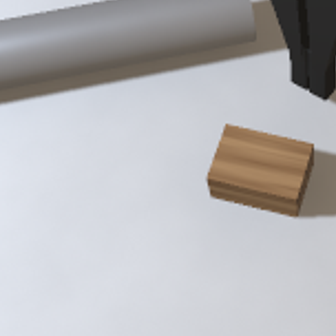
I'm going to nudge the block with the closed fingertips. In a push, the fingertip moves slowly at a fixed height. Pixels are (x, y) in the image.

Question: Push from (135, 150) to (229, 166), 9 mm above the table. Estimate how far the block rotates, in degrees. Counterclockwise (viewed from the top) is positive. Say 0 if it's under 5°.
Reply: 0

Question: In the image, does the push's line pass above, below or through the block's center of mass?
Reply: Through it

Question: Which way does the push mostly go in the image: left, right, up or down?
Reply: right
